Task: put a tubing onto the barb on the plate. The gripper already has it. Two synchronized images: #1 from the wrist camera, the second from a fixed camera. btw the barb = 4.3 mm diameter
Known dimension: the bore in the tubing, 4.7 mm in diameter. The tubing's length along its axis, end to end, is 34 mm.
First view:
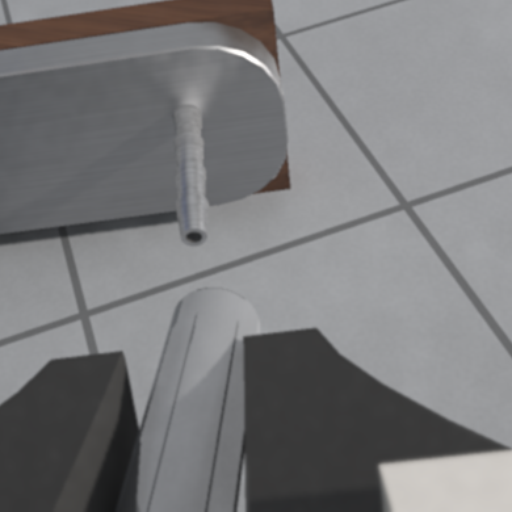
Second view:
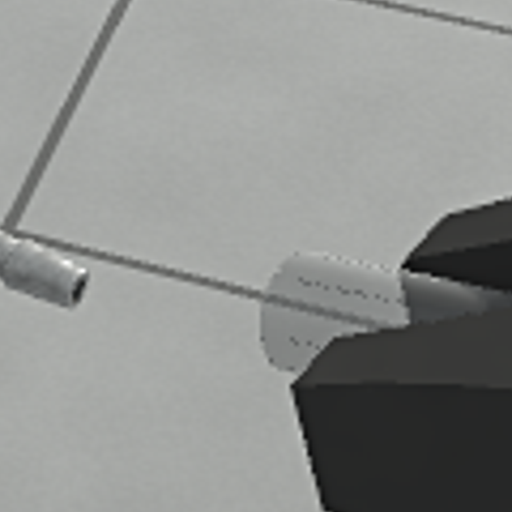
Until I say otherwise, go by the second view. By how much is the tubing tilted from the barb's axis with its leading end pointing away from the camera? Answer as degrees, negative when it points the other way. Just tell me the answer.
+19
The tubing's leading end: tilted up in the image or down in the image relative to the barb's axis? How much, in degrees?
9° down
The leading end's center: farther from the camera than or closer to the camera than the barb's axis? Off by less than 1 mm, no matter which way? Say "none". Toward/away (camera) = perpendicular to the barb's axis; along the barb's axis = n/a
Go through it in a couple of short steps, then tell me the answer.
The second view: leading end at [293, 310], barb at [78, 290]
The first view: leading end at [216, 322], barb at [193, 237]
Let g be the gap along the axis, d the offset away from the second view's camera, and s the offset downward in the second view
s ≈ -5.4 mm
In the second view it looks 15.6 mm out along the axis: 0.94 g + 0.33 d = 15.6
In the first view it looks 1.9 mm across the axis (right is positive): 0.83 d - 0.55 s = 1.9
Solving: g = 17.0 mm, d = -1.3 mm
Answer: Closer
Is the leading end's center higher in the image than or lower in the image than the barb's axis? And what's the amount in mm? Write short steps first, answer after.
Leading end at [293, 310], barb at [78, 290]
Gap along the axis ≈ 17.0 mm
Pushed straight on, it lands at [101, 226]
Its miss has a component of 67.8 px up in the image
Scale that way ≈ 12.61 px/mm
Offset = 67.8 / 12.61 = 5.4 mm
Answer: 5.4 mm higher
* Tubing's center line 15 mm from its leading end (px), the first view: [195, 423]
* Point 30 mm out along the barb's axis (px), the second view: [421, 443]
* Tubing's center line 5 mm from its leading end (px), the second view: [348, 322]
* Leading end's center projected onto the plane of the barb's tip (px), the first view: [207, 207]
